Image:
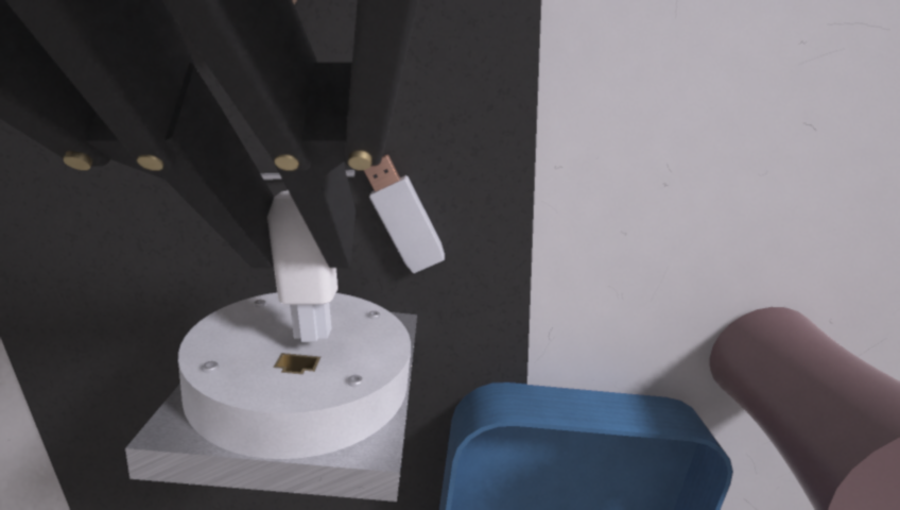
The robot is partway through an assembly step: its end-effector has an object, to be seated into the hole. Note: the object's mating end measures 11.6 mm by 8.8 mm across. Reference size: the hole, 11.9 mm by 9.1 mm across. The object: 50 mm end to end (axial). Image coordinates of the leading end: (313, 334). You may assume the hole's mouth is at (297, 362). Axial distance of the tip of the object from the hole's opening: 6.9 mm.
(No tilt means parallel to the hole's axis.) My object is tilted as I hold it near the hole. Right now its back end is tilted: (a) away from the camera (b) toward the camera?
a
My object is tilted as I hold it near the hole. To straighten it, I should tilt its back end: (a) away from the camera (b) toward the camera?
b
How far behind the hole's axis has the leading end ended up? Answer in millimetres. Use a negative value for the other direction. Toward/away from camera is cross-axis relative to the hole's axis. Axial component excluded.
6.5
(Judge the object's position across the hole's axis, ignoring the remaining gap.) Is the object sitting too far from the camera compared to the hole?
Yes
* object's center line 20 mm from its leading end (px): (307, 282)
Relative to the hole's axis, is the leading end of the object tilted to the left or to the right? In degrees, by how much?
6.3° right
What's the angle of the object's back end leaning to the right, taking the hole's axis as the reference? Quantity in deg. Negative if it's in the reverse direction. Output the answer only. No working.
-6.3
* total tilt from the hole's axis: 6.5°
